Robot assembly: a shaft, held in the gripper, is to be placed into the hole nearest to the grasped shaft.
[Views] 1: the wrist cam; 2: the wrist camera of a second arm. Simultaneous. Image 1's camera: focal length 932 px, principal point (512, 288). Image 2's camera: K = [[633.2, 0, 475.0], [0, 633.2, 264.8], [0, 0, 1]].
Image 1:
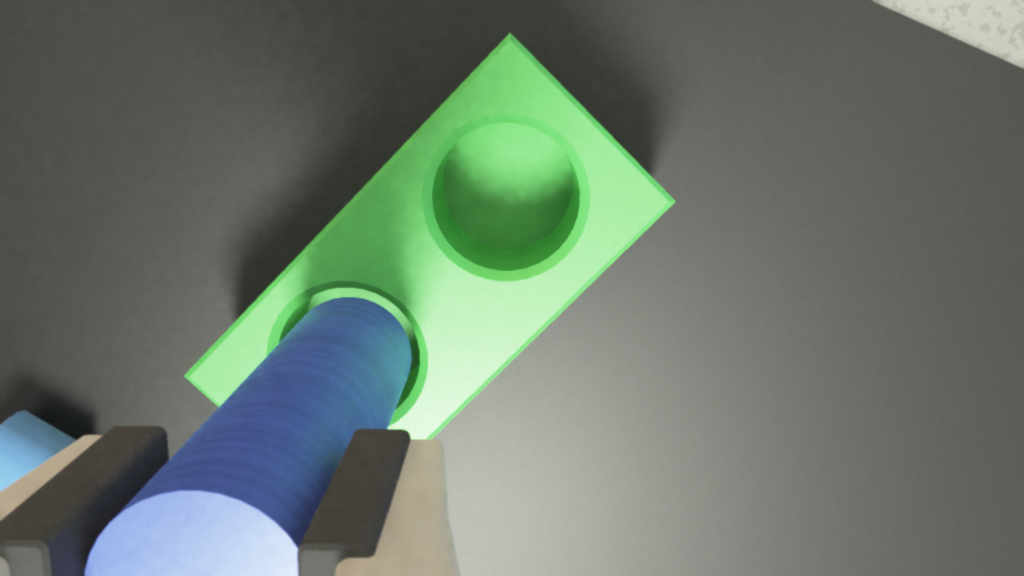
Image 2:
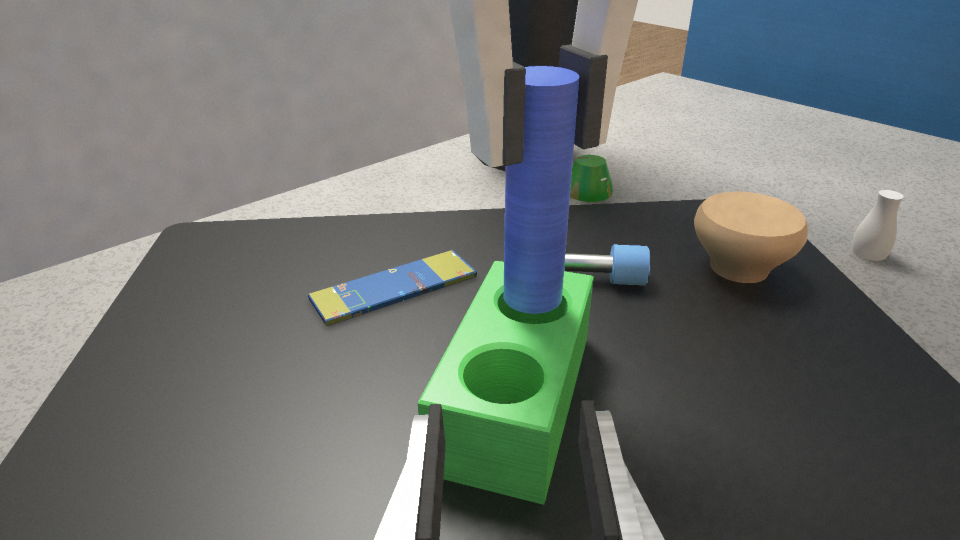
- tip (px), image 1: (351, 355)
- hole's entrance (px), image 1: (347, 359)
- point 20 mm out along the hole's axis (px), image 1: (327, 391)
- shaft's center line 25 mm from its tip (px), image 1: (325, 396)
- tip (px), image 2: (532, 296)
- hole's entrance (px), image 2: (532, 299)
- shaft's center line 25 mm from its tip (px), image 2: (535, 243)
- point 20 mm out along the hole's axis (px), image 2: (534, 259)
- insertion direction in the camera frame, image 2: [0.01, 0.85, 0.53]
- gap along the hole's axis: 0.37 cm
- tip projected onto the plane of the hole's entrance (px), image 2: (532, 303)
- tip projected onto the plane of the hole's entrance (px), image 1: (354, 350)
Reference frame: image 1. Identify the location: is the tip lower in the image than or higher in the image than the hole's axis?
higher
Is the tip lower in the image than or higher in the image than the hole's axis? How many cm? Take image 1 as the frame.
0.20 cm higher
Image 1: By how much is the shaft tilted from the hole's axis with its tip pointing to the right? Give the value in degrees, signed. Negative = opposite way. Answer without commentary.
0
